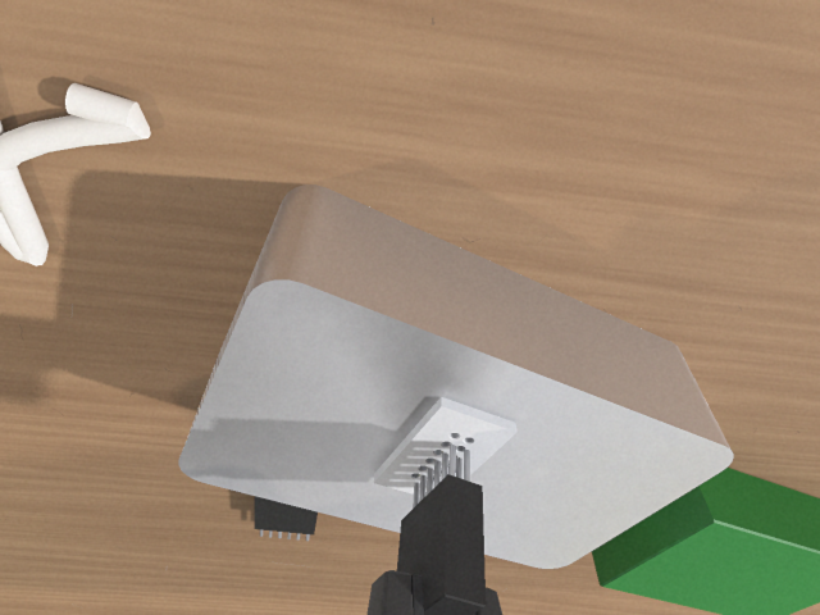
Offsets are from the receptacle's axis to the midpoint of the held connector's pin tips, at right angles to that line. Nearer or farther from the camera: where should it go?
nearer
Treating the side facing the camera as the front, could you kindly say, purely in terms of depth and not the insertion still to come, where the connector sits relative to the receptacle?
Behind it
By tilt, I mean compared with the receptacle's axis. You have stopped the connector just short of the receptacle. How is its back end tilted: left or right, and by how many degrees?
Left, 3.9°
